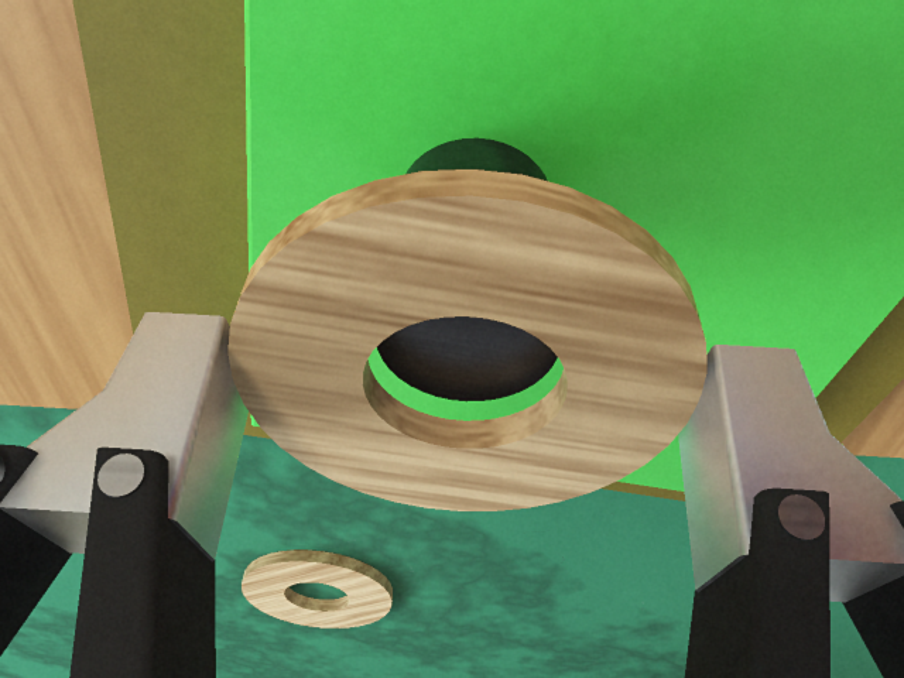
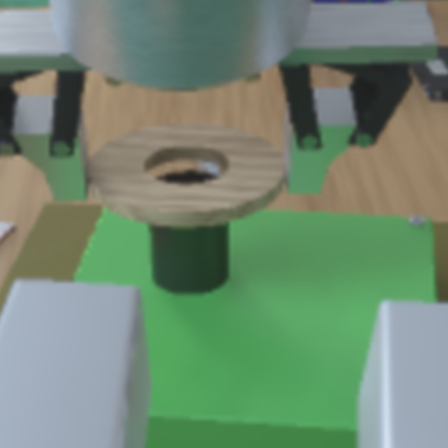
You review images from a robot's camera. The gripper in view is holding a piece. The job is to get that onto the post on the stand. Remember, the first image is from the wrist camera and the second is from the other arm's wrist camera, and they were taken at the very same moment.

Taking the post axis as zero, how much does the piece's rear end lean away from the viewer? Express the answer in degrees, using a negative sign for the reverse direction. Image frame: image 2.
0.0

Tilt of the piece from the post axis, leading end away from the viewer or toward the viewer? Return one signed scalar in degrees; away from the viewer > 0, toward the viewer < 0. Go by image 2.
0.0
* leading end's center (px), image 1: [465, 360]
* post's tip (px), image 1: [467, 343]
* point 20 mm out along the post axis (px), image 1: [460, 472]
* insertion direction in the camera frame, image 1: [0.05, -0.72, 0.69]
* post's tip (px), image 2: [187, 188]
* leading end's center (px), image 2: [187, 179]
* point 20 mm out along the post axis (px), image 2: [185, 126]
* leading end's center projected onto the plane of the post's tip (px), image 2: [187, 188]
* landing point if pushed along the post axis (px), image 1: [466, 342]

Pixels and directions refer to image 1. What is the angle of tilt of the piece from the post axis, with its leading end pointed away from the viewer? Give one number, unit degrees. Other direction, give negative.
0.0
